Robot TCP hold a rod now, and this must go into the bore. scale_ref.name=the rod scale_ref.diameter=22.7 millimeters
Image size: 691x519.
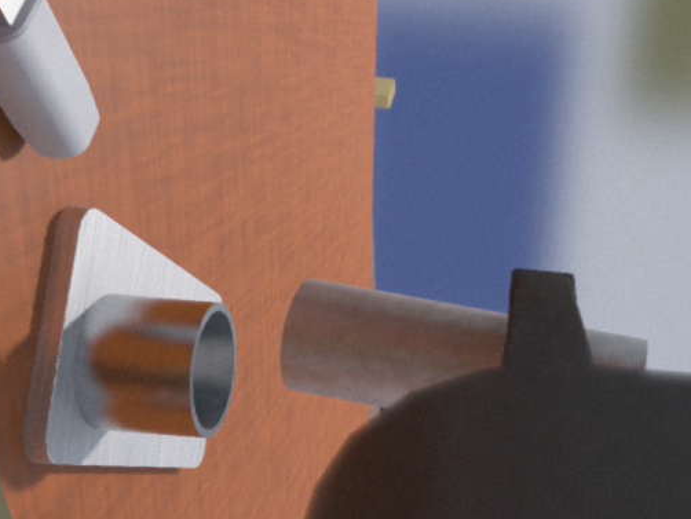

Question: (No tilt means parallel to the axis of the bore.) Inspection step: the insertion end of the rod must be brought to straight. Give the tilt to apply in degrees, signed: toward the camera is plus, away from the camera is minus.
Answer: 6°
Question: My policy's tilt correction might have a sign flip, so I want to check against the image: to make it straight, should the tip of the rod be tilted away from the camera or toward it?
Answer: The tip should be tilted toward the camera.
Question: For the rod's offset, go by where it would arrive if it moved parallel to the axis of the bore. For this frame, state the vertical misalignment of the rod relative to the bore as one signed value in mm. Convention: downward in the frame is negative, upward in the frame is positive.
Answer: +9 mm
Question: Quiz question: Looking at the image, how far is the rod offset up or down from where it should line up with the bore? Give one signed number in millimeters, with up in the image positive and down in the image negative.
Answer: +9 mm
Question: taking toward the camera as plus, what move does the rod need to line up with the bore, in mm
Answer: -5 mm
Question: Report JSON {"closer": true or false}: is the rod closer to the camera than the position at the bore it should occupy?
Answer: {"closer": true}
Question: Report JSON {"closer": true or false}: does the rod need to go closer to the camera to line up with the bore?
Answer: {"closer": false}
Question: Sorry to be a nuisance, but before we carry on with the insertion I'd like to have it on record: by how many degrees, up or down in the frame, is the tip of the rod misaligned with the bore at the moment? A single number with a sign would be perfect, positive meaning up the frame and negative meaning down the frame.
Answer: +6°
